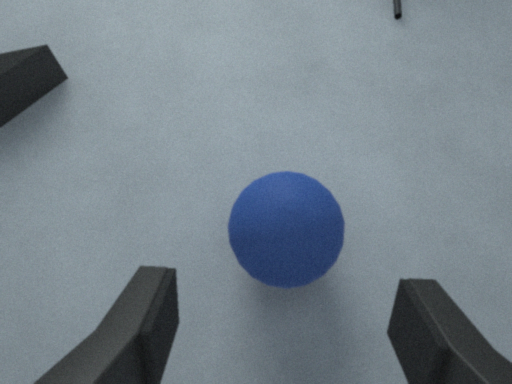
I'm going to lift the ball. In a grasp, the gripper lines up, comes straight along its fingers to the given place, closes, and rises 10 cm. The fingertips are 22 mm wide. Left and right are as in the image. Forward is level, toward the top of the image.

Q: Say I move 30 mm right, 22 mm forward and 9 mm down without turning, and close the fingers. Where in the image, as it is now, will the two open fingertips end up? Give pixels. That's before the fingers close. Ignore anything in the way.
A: (269, 240) and (452, 249)

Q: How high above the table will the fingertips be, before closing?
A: 27 mm

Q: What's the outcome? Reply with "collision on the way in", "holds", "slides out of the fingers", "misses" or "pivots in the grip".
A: collision on the way in
